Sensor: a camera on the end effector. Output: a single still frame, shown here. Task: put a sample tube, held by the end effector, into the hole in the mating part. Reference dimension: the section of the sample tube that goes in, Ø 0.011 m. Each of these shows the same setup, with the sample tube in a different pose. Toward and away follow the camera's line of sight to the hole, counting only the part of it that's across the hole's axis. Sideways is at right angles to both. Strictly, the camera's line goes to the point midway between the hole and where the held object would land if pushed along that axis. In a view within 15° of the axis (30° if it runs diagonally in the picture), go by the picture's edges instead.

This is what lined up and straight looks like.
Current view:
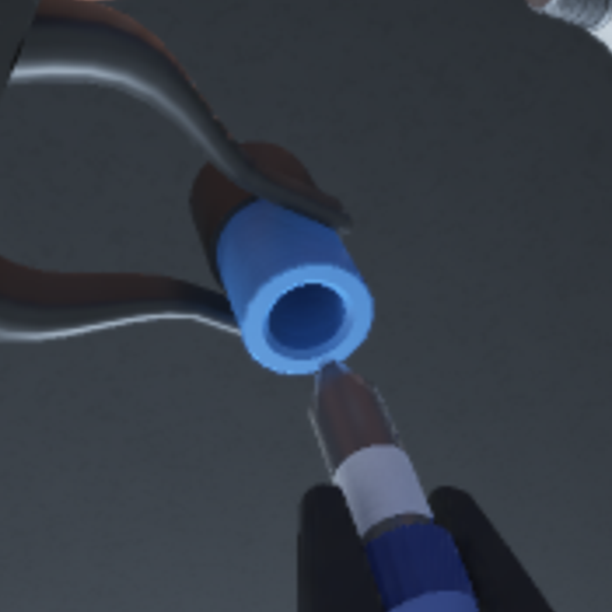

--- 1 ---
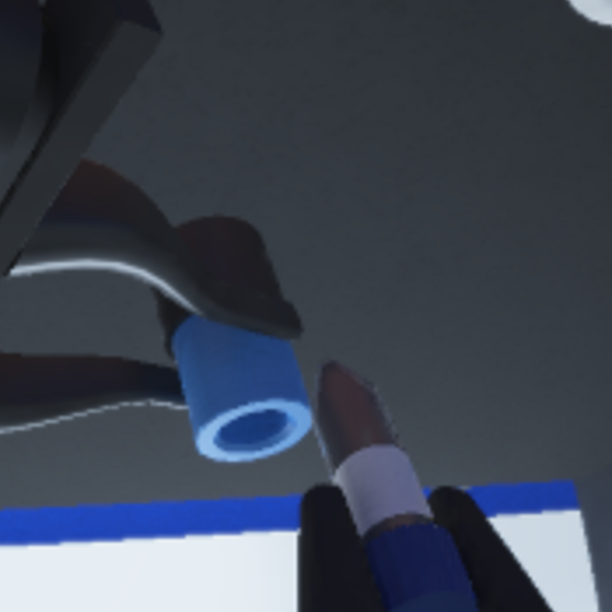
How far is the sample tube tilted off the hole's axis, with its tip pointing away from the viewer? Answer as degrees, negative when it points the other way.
+18

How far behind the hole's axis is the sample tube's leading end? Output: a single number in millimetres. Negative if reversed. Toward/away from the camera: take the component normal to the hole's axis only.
-26

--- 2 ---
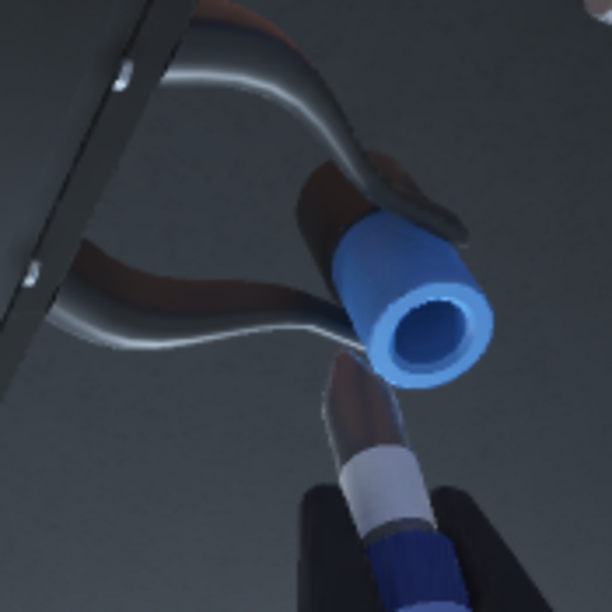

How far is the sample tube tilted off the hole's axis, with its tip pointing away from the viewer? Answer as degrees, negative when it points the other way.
-1
